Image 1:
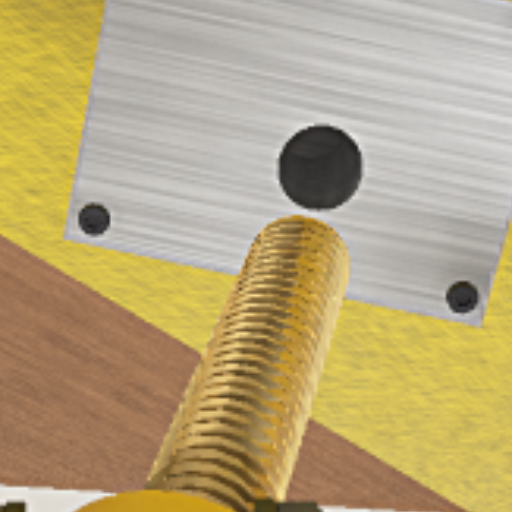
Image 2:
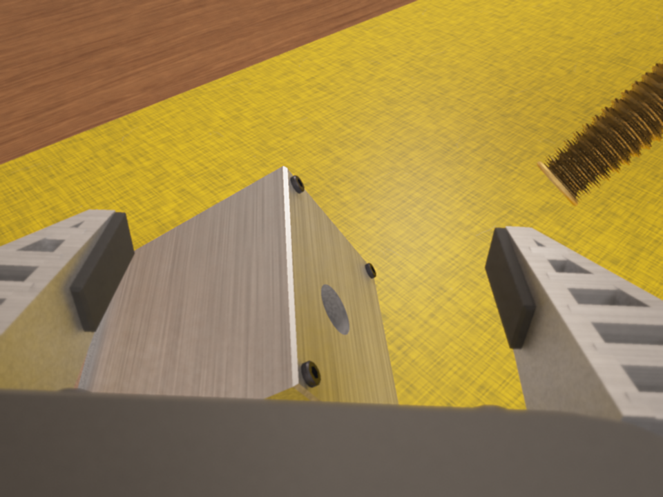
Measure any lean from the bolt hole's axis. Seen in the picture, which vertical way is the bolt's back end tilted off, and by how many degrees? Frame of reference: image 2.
Up, 14.4°
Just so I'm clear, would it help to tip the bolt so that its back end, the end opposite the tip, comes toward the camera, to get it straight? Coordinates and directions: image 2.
No
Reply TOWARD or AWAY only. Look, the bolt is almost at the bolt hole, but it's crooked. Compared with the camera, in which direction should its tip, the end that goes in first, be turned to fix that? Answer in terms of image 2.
TOWARD
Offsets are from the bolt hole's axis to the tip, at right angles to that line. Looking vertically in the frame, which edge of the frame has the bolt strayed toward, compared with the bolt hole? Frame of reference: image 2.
The top edge
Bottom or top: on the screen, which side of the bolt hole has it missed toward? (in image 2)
top
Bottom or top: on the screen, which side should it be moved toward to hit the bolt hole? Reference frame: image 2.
bottom
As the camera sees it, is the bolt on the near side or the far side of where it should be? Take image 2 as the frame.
the far side
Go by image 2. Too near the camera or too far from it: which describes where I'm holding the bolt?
Too far from it.
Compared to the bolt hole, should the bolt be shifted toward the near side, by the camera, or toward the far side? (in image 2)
Toward the near side, 1.5 mm.
